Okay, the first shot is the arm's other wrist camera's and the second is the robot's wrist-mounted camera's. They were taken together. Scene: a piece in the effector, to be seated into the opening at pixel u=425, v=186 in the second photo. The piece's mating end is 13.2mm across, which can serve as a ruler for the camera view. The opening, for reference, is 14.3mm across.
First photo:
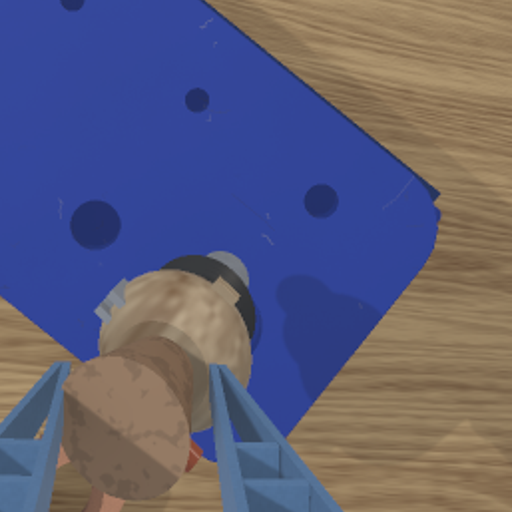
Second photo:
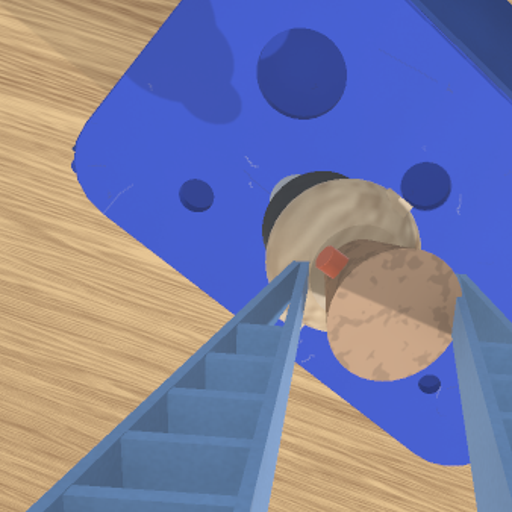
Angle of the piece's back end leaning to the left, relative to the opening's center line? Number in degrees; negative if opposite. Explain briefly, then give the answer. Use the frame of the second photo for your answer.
Tip at [295, 199]
50 mm back along its center line: [361, 275]
If it were straight, that would be at [268, 285]
The difference has a component of 91.5 px to the right
At about 5.35 px/mm, that's 91.5 / 5.35 = 17.1 mm
Its back end leans asin(17.1 / 50) = 20° that way, so its tip points to the left
Answer: -20
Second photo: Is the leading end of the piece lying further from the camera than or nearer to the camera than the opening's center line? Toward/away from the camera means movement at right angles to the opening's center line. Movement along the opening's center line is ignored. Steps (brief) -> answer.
The second photo: tip at [295, 199], opening at [425, 186]
The first photo: tip at [223, 276], opening at [95, 225]
Let g be the gap along the axis, d the offset away from the second photo's camera, and s the offset to the right in the second photo
s ≈ -34.2 mm
In the second photo it looks -2.9 mm out along the axis: 0.31 g + 0.92 d + 0.24 s = -2.9
In the first photo it looks 5.1 mm out along the axis: 0.29 g - 0.93 d + 0.22 s = 5.1
Solving: g = 29.8 mm, d = -4.3 mm
Answer: Nearer
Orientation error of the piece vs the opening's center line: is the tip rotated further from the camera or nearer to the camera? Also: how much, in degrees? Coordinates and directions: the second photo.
Further, 2 degrees
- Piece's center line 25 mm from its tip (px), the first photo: [195, 318]
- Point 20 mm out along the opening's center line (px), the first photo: [90, 248]
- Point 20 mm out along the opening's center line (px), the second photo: [430, 210]
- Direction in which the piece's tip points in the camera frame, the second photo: [-0.34, -0.35, 0.87]
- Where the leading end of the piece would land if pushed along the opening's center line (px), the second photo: [306, 166]
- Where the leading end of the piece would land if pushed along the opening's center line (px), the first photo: [214, 238]
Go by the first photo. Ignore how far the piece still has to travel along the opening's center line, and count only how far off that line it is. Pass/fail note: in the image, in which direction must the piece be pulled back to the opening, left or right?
Left
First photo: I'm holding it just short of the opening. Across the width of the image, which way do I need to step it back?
To the left.
